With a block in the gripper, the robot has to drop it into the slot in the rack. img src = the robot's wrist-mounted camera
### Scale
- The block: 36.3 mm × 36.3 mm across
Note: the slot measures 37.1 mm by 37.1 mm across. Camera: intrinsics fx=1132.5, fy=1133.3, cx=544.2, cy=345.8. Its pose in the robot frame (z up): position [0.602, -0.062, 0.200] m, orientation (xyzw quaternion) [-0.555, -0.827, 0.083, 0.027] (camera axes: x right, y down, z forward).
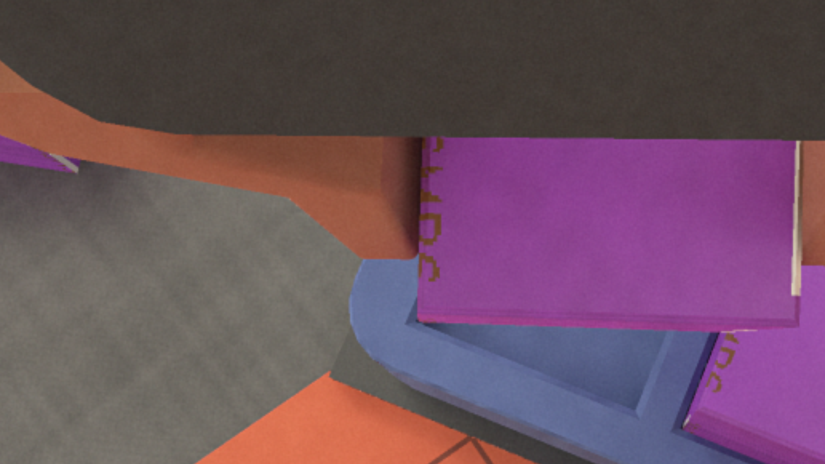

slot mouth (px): (569, 256)
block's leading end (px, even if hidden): (577, 174)
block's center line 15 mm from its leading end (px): (596, 152)
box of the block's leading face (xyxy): [425, 19, 724, 326]
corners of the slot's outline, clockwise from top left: (506, 110), (723, 192), (635, 409), (414, 320)
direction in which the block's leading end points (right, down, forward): [-0.10, 0.01, 0.99]
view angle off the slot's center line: 14°
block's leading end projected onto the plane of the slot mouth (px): (582, 262)
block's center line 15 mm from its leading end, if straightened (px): (574, 130)

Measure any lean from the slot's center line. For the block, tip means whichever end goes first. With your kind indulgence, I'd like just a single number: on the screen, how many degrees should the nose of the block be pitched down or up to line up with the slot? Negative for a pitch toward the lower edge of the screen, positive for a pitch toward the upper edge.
-9°

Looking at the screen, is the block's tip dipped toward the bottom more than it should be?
No

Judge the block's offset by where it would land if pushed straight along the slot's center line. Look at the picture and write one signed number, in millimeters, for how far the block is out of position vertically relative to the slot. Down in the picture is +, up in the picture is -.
+1 mm

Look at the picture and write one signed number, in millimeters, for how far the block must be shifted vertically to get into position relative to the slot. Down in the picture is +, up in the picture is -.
-1 mm

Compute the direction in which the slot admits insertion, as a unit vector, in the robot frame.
[0.00, 0.00, -1.00]

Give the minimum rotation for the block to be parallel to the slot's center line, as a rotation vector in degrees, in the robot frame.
[12, -5, 0]

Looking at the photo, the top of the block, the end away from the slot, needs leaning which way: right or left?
left

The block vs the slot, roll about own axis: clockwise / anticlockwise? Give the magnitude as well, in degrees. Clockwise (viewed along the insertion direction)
21° anticlockwise

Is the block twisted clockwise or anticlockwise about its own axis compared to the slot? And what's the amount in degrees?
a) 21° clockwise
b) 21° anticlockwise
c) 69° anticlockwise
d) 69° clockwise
b
